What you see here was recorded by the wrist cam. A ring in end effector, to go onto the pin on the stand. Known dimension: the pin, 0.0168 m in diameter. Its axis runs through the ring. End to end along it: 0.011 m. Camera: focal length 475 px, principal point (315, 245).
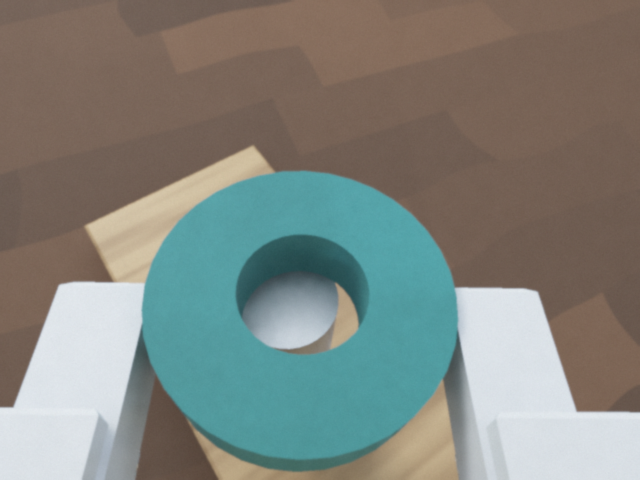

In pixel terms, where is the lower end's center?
(300, 322)
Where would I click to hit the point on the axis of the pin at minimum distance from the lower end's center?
(287, 295)
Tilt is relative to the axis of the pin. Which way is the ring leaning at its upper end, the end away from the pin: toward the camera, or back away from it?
Back away from it
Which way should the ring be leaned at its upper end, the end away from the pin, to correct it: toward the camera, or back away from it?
Toward the camera
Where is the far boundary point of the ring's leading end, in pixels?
(297, 212)
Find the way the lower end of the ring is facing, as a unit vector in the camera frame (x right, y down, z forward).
[-0.06, 0.53, 0.84]
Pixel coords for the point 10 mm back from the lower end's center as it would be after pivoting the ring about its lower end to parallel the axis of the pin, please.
(300, 295)
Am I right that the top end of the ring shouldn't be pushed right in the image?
Yes
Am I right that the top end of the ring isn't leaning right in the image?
No
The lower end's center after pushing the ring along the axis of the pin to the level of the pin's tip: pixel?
(300, 324)
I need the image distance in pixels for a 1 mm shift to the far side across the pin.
5.7
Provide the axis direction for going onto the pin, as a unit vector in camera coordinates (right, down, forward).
[-0.03, 0.50, 0.86]
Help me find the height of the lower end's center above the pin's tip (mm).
1.1 mm
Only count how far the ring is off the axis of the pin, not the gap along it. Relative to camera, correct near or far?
Far
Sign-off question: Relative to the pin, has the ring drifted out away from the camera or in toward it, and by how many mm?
In toward the camera, 4.5 mm
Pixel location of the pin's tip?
(287, 298)
